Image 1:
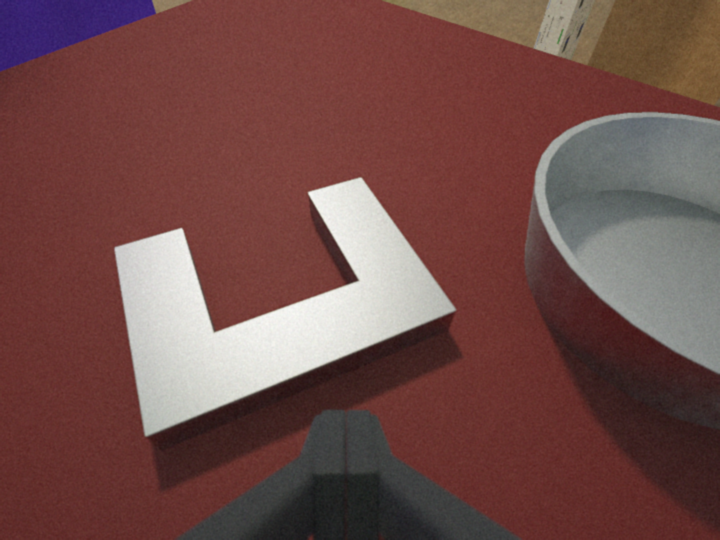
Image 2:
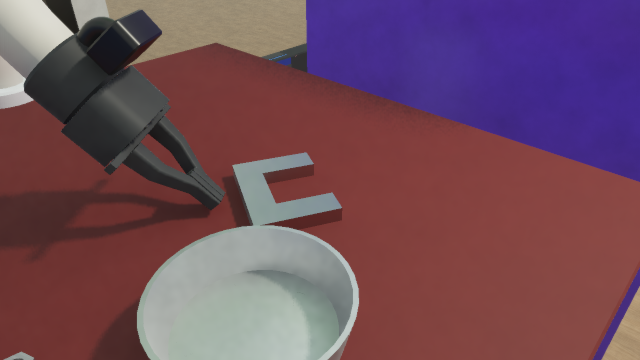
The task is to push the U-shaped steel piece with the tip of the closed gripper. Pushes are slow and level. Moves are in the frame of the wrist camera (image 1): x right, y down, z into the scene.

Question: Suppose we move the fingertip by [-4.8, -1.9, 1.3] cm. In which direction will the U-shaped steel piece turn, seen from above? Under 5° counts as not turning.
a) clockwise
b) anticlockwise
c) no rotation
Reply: a

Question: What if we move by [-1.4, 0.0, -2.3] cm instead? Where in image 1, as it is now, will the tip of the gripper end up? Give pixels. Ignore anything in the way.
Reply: [283, 472]
